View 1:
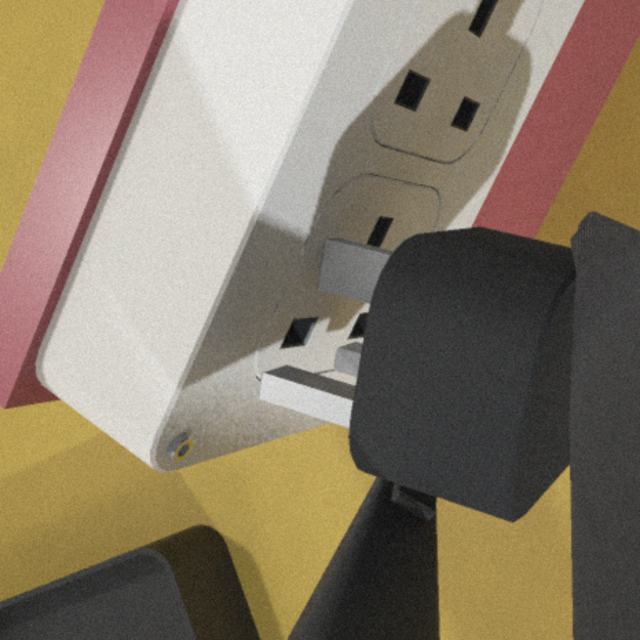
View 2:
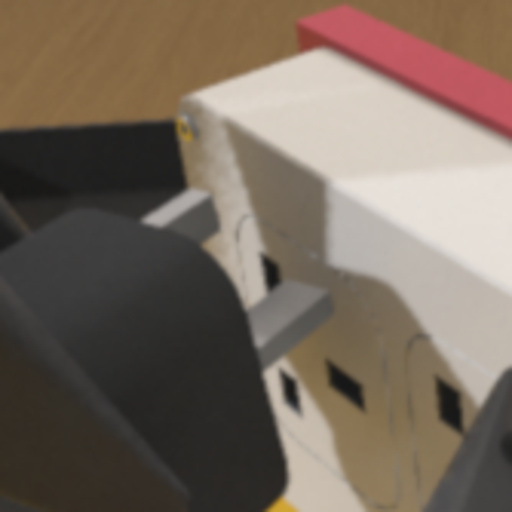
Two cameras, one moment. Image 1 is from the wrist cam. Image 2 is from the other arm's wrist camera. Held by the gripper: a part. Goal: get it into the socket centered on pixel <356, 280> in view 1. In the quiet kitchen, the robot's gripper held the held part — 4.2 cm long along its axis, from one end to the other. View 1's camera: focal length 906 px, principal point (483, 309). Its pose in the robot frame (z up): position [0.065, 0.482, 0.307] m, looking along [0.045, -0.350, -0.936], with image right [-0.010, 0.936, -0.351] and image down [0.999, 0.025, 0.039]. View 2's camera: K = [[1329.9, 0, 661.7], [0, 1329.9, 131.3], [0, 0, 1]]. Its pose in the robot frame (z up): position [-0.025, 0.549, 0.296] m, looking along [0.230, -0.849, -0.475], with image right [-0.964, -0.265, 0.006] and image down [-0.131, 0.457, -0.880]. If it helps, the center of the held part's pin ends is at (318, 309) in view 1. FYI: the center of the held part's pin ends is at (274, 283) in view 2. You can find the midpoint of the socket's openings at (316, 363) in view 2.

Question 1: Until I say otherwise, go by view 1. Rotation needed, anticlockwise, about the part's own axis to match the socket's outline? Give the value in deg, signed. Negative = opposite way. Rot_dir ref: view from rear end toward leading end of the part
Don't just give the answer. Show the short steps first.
Across its leading end, its midline runs from (307, 378) to (329, 237)
Matched to the socket, that would run from (304, 379) to (332, 237)
So it's rolled about 5° anticlockwise
So: -5
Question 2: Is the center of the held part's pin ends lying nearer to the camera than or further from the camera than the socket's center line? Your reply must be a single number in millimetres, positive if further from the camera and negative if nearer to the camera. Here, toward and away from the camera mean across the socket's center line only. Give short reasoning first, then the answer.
View 1: leading end at (318, 309), socket at (356, 280)
View 2: leading end at (274, 283), socket at (316, 363)
Let g be the gap along the axis, d the offset away from view 1's camera, and s the offset downward in view 1
s ≈ 7.3 mm
In view 1 it looks -2.7 mm out along the axis: 0.91 g + 0.41 d - 0.01 s = -2.7
In view 2 it looks -13.2 mm across the axis (down is positive): 0.54 d - 0.84 s = -13.2
Solving: g = 3.0 mm, d = -13.1 mm
So: -13.1
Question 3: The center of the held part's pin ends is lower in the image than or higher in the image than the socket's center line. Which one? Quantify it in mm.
Lower, 7.3 mm
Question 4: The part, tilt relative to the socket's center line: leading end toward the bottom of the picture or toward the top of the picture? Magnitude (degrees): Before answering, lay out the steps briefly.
Leading end at (318, 309)
30 mm back along its center line: (495, 358)
If it were straight, that would be at (475, 409)
The difference has a component of 53.1 px toward the top of the picture
At about 6.83 px/mm, that's 53.1 / 6.83 = 7.8 mm
Its rear end leans asin(7.8 / 30) = 15° that way, so its leading end points toward the bottom of the picture
So: Down, 15 degrees
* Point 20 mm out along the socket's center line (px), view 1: (451, 338)
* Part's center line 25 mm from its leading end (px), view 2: (143, 383)
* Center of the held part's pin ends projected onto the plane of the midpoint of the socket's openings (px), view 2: (292, 275)
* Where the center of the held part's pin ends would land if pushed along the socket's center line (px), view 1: (303, 299)
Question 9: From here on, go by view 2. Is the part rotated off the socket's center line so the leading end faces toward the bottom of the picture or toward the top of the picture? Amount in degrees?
Up, 11 degrees
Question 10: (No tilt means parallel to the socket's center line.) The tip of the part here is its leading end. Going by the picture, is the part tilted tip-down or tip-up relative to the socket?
tip-up
